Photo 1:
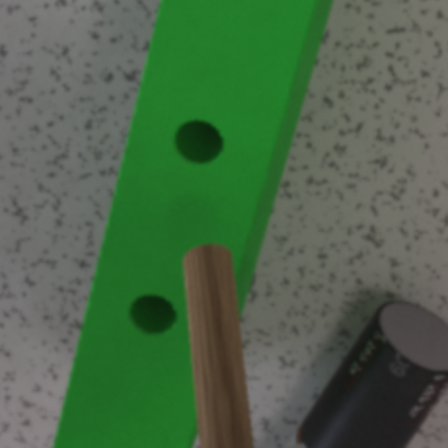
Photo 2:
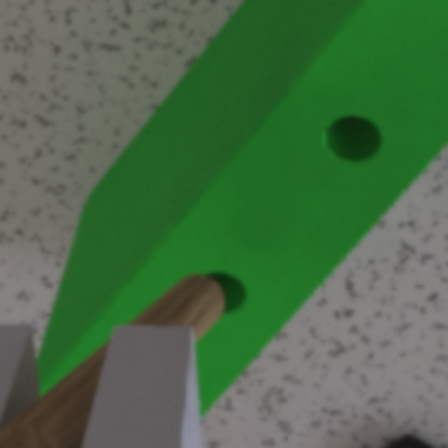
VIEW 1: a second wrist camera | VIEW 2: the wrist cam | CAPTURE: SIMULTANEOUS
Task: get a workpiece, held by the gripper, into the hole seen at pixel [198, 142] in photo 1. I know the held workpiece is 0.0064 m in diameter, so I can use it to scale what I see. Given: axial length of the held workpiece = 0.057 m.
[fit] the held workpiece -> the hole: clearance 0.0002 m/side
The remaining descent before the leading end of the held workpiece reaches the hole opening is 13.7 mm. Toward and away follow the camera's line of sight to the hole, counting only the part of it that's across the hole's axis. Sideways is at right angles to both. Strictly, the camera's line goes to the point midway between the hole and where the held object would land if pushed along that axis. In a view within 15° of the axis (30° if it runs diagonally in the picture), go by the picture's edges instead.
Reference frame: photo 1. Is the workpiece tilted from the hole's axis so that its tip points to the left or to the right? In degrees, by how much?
Left, 24°

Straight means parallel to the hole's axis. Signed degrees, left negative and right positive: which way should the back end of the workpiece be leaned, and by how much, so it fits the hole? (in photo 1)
-24°

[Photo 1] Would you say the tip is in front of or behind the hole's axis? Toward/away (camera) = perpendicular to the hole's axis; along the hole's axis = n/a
Behind

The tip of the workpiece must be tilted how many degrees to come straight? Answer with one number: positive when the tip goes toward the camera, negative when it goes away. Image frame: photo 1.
-16°

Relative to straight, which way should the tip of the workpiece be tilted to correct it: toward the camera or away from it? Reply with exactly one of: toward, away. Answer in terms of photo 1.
away

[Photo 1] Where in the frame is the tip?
[207, 258]

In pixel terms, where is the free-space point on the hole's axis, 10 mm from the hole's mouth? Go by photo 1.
[181, 176]

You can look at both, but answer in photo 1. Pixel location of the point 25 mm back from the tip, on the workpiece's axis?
[224, 424]

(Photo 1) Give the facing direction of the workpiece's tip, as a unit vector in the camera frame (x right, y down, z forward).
[-0.23, -0.71, 0.66]

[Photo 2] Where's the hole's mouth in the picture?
[219, 294]

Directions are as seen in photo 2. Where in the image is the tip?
[197, 301]

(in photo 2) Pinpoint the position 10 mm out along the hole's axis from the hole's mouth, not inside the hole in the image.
[208, 350]

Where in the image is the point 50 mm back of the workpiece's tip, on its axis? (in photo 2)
[51, 434]

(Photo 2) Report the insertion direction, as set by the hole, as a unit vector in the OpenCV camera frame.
[0.02, -0.44, 0.90]

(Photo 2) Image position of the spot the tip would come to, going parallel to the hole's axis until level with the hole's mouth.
[212, 225]

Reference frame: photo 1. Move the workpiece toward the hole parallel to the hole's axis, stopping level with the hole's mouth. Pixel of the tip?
[229, 208]
